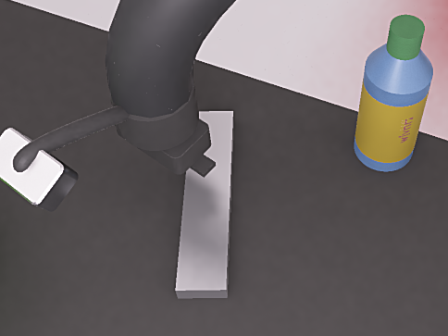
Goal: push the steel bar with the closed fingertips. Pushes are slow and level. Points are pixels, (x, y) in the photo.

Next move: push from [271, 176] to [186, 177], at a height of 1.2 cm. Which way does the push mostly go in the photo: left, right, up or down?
left

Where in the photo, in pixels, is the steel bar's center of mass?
[207, 196]

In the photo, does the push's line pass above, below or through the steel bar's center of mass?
Above it

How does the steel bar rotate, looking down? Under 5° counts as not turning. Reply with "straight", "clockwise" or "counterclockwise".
counterclockwise
